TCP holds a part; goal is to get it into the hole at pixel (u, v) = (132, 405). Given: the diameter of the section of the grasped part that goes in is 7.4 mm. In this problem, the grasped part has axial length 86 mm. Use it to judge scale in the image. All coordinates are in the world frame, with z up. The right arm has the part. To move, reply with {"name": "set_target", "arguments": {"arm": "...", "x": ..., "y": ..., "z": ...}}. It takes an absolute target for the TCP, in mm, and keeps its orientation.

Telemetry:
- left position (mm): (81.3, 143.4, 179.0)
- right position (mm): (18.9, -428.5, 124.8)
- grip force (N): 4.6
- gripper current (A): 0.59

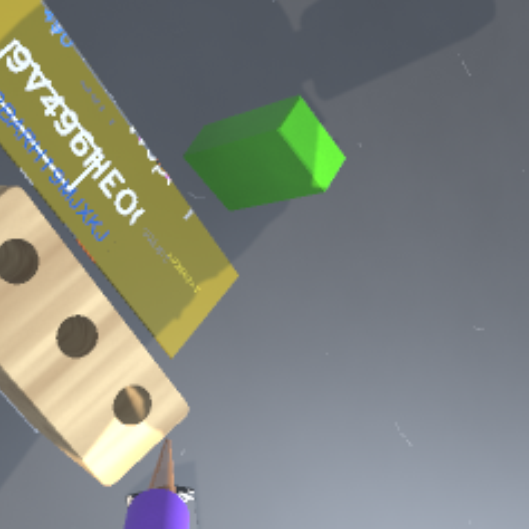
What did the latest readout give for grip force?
4.6 N
